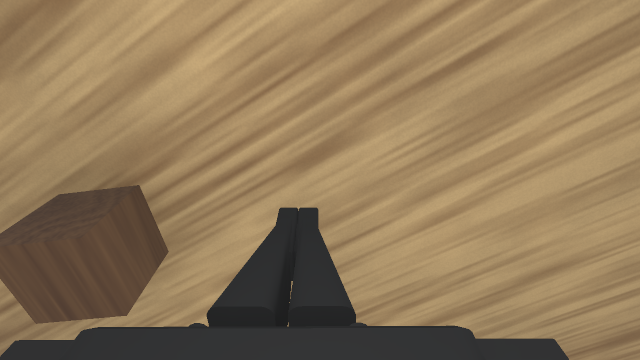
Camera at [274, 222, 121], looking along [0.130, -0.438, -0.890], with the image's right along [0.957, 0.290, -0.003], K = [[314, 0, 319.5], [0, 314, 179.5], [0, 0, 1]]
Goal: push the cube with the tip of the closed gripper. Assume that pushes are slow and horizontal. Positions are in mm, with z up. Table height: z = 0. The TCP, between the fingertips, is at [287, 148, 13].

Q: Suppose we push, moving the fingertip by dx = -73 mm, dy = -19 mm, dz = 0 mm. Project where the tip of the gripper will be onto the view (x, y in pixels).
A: [115, 215]

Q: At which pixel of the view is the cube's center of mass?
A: [90, 250]

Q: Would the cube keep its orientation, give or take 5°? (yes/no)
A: no
